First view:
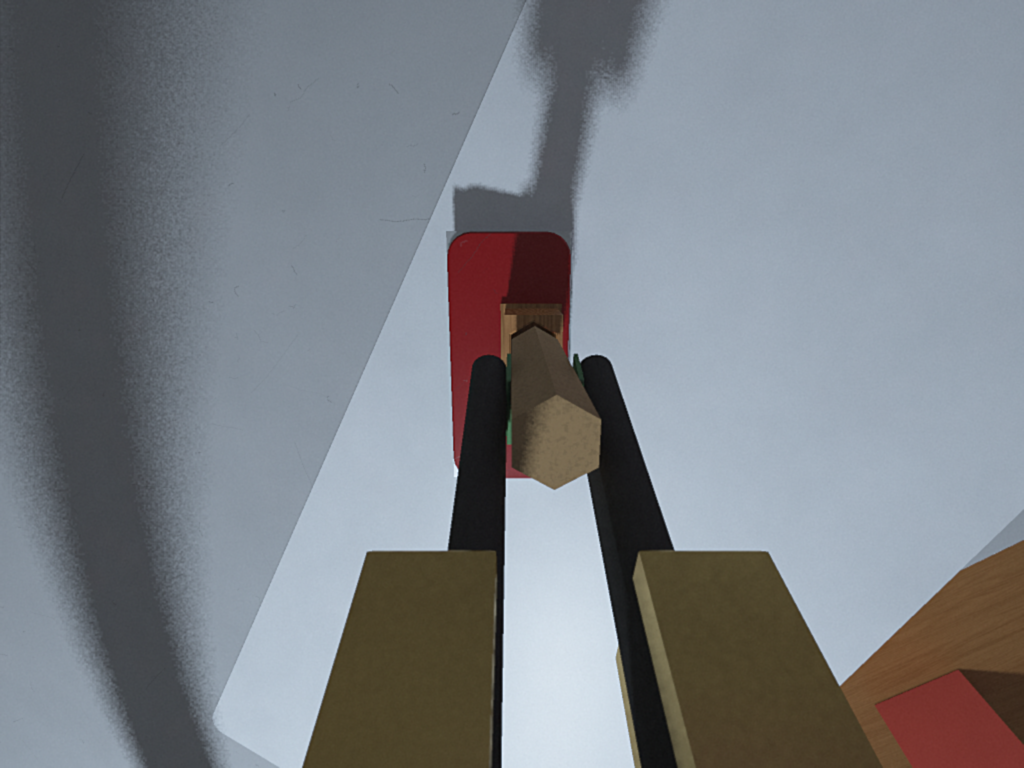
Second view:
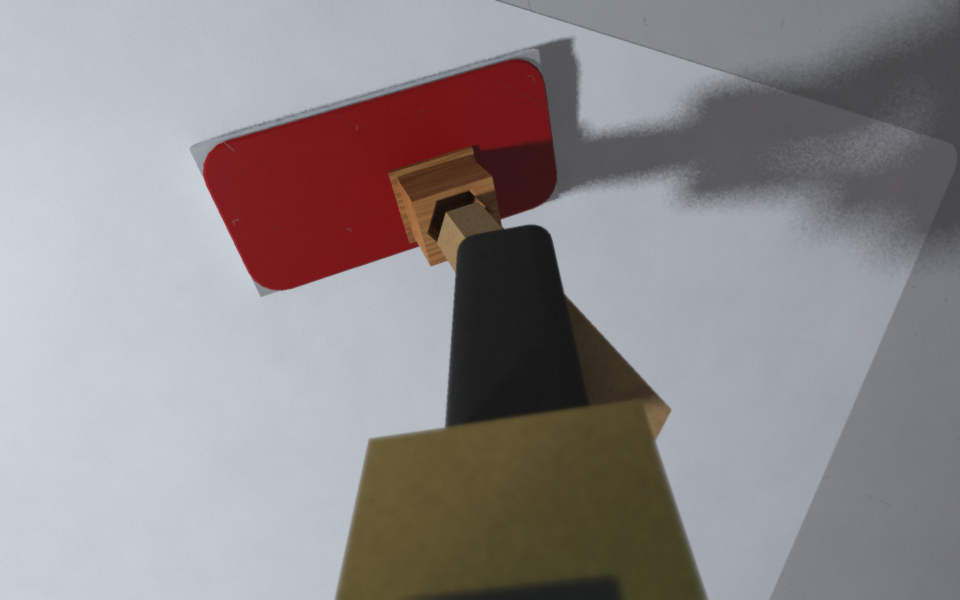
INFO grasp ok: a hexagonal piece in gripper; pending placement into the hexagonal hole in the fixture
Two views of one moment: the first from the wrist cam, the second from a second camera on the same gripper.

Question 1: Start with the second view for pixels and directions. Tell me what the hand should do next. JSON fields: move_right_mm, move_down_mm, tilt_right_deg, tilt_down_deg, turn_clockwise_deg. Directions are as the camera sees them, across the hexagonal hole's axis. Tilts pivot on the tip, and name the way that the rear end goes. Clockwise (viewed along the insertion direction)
{"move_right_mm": 0.2, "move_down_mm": -0.1, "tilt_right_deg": 0, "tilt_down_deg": 0, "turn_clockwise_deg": 0}
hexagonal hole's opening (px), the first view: (533,347)
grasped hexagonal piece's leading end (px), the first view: (534,352)
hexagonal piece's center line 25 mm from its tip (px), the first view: (537,367)
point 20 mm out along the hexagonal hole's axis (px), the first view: (535,357)
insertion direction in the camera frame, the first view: [0.00, -0.26, 0.97]
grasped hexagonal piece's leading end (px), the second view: (468,232)
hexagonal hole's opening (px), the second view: (460,222)
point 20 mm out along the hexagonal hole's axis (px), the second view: (480,247)
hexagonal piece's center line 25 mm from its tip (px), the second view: (494,267)
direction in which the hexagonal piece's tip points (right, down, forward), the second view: [-0.31, -0.47, 0.83]
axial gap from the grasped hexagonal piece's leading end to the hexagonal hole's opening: 8.7 mm
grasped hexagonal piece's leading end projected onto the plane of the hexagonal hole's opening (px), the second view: (460,222)
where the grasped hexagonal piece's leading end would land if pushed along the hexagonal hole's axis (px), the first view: (533,348)
